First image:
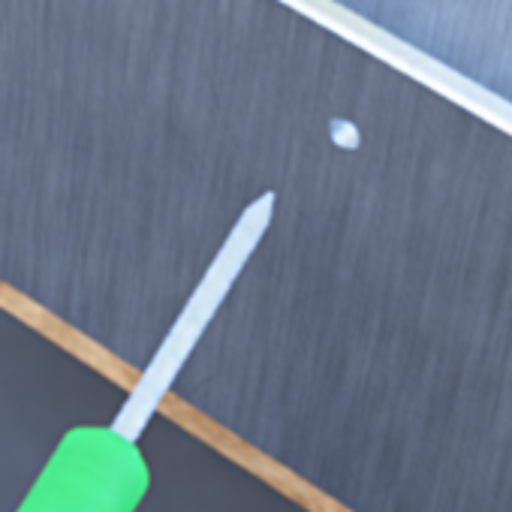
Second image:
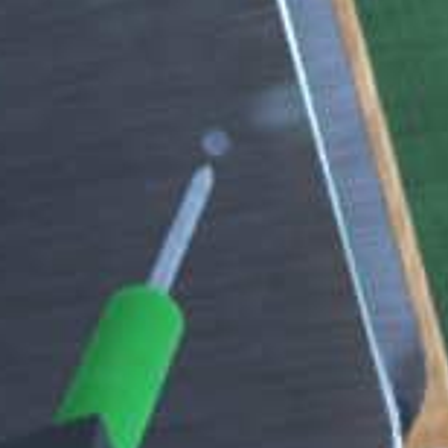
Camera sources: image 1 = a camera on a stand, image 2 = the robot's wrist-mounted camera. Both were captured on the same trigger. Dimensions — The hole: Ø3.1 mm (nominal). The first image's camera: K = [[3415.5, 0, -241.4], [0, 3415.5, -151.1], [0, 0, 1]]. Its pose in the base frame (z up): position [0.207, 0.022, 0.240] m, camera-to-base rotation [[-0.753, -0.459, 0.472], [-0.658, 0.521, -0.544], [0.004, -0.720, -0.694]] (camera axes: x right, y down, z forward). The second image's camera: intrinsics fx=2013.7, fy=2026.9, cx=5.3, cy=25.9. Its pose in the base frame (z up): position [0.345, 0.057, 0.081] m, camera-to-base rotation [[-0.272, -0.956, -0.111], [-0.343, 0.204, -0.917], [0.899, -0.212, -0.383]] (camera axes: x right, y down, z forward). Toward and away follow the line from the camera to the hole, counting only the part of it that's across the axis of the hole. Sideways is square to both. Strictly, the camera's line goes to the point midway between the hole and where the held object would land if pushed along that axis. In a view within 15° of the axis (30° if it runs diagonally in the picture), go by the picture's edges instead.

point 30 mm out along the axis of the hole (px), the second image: (144, 217)
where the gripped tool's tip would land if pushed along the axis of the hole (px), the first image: (347, 117)
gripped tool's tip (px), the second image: (208, 166)
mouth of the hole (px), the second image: (216, 142)
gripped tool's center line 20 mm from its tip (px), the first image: (173, 351)
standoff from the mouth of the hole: 11.7 mm
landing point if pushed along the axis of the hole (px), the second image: (233, 139)
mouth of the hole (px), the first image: (343, 133)
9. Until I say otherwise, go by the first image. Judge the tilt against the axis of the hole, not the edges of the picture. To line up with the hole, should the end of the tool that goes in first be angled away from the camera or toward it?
toward
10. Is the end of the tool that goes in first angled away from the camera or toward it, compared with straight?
away
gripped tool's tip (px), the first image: (271, 193)
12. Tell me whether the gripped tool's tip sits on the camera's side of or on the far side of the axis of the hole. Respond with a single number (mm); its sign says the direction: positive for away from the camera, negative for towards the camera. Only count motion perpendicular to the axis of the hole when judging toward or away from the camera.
-2.0
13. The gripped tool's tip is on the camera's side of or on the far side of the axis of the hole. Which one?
camera's side
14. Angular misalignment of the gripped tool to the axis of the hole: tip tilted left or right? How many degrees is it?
10 degrees left
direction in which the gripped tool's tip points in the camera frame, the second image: [0.28, -0.38, 0.88]
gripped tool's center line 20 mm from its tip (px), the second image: (171, 254)
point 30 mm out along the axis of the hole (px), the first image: (143, 334)
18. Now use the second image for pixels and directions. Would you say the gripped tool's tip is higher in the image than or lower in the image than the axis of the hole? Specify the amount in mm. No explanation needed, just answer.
0.6 mm higher
